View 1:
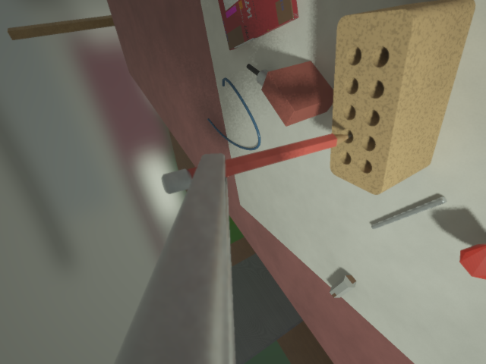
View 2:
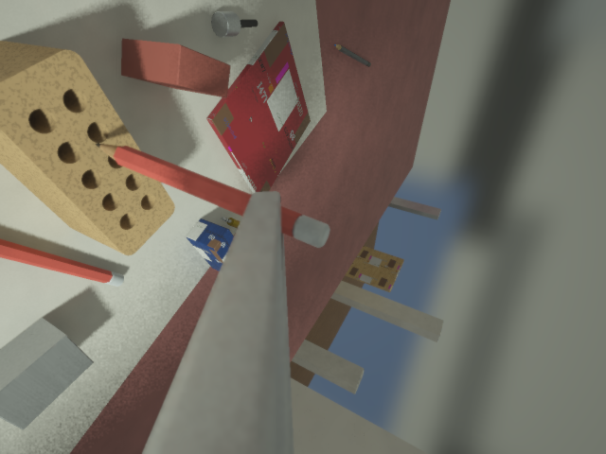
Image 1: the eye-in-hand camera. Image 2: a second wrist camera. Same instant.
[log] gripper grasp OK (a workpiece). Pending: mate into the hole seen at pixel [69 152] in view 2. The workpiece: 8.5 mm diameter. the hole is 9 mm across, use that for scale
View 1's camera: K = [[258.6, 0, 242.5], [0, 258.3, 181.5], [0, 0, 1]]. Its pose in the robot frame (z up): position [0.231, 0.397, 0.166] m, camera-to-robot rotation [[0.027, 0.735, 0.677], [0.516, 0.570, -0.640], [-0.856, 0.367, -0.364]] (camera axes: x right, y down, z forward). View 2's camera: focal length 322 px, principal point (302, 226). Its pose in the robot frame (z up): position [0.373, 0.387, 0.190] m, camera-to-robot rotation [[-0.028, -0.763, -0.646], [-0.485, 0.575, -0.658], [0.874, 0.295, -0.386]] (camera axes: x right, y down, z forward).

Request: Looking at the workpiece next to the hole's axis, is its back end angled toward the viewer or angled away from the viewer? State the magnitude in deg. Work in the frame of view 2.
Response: away, 6°
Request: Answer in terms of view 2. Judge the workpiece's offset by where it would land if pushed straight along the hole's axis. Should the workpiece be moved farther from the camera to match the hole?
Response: No
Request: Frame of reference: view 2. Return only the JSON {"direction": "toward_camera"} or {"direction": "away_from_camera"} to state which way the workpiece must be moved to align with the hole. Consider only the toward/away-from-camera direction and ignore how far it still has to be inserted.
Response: {"direction": "toward_camera"}
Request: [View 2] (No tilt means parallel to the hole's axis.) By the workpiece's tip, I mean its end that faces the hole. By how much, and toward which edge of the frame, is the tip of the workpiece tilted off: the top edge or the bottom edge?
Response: 3° toward the top edge
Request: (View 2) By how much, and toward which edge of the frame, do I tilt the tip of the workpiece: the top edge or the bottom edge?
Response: 3° toward the bottom edge
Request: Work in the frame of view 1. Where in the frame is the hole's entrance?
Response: (368, 143)
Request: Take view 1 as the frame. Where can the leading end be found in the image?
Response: (351, 135)
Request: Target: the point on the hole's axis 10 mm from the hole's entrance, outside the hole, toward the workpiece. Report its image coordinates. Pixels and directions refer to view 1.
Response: (355, 149)
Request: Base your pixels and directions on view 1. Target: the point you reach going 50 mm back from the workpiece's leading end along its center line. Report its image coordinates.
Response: (280, 154)
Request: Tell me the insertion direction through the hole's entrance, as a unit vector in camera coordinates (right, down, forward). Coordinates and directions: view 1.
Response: [0.86, -0.37, 0.36]
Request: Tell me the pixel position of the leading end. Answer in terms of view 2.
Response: (96, 144)
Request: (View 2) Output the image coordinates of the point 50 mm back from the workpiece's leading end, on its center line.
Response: (188, 181)
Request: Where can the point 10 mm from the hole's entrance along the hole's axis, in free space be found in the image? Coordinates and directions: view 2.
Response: (84, 158)
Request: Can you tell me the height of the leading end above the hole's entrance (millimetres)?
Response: 2 mm
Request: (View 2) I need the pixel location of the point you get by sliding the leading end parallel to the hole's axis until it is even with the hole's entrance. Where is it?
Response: (93, 143)
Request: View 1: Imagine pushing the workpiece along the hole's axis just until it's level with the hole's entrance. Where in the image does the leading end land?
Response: (353, 134)
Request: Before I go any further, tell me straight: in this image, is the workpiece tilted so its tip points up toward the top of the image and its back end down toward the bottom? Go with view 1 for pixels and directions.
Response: No
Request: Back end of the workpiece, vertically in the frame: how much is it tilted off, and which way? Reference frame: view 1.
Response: 6°, up
